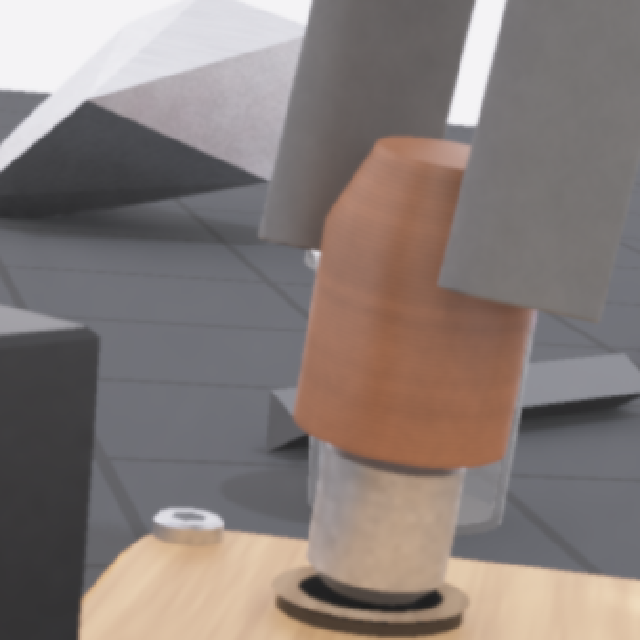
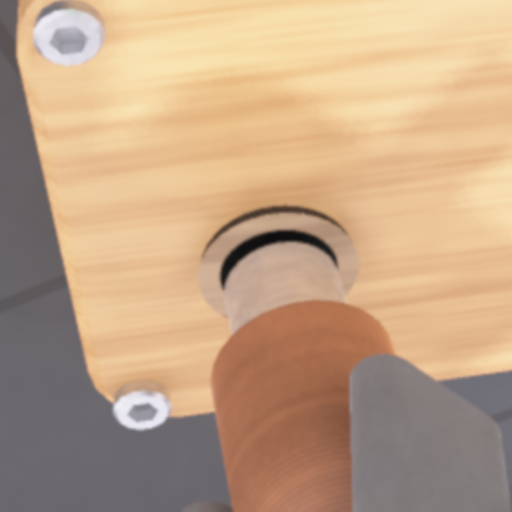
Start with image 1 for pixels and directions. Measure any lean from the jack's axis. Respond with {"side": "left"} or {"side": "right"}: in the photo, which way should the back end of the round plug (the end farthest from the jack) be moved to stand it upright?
{"side": "left"}

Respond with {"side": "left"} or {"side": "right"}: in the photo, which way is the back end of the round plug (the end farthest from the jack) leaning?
{"side": "right"}

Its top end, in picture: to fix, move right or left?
left

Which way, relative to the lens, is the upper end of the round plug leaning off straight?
Toward the lens

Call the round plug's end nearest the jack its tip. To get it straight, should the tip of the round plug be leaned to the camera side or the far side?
Lean it 4.5° to the camera side.
